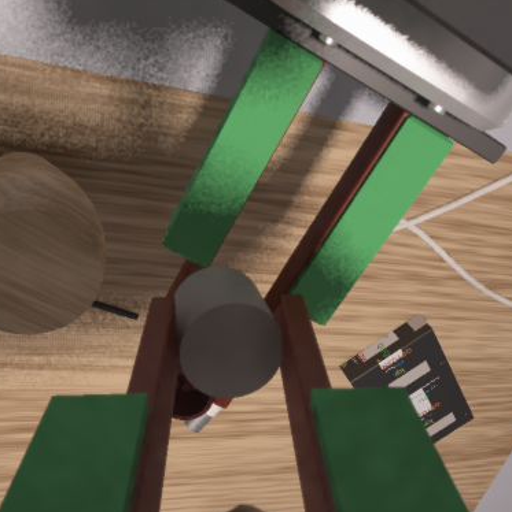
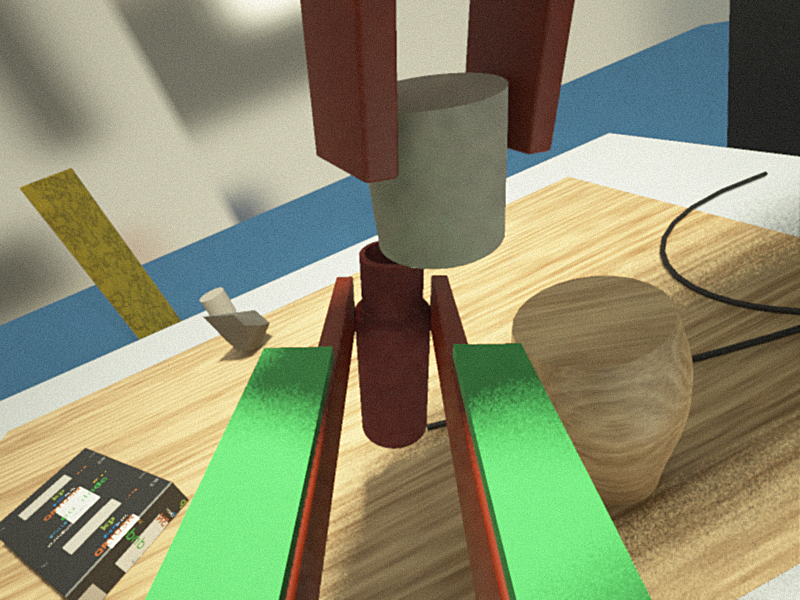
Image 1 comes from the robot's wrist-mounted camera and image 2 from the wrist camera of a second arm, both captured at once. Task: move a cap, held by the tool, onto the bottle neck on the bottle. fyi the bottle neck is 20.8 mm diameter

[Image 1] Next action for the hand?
Swing the cap's rear end 8 degrees left, pivoting on its leading end. Shift the cap 8.0 mm left and 44.1 mm away from the camera. Then slide it straight on.
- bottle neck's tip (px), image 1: (184, 395)
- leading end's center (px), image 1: (216, 309)
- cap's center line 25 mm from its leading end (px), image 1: (231, 348)
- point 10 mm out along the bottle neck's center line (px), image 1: (182, 411)
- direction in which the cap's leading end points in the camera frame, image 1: [-0.18, -0.39, 0.90]
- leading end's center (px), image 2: (440, 235)
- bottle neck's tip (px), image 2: (391, 252)
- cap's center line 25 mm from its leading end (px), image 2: (430, 105)
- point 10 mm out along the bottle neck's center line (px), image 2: (391, 222)
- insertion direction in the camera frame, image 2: [0.00, 0.85, 0.53]
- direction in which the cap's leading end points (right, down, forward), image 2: [0.12, 0.79, 0.60]
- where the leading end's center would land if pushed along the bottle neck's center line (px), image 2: (436, 334)
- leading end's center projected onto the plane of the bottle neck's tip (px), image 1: (217, 277)
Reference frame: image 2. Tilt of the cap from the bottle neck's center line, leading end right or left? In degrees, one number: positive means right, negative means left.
+7
